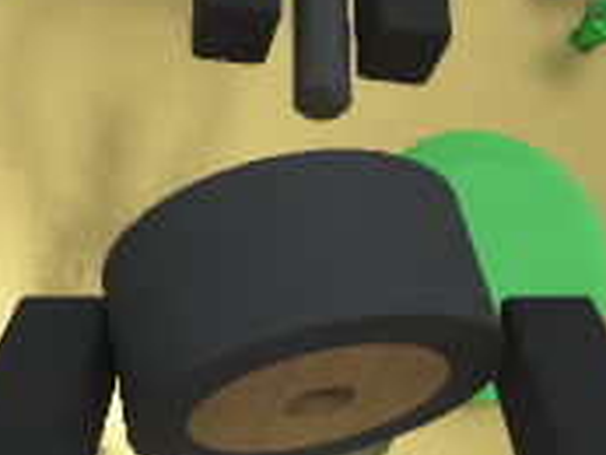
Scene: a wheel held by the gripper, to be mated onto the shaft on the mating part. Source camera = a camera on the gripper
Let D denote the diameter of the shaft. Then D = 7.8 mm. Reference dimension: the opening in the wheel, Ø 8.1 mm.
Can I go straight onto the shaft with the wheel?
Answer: No. Tilt the wheel's back end 13 deg to the left, pivoting on its leading end. Shift the wheel 5.1 mm to the right and 5.1 mm further from the camera. Then slide it straight on.
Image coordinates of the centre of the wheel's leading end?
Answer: (280,246)
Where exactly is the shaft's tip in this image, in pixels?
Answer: (321,110)
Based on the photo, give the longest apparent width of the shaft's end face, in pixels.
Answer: 41 px
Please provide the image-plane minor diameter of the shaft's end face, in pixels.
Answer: 22 px
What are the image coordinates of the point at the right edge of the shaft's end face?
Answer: (342,110)
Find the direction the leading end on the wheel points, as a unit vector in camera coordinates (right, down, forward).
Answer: [-0.21, -0.84, 0.50]
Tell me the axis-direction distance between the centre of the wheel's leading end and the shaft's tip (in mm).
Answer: 22.1 mm
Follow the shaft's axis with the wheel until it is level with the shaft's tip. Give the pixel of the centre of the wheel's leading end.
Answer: (282,89)
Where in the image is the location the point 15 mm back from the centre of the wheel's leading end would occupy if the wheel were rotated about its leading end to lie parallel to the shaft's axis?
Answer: (280,368)
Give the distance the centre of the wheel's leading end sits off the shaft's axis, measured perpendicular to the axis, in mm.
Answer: 7.2 mm
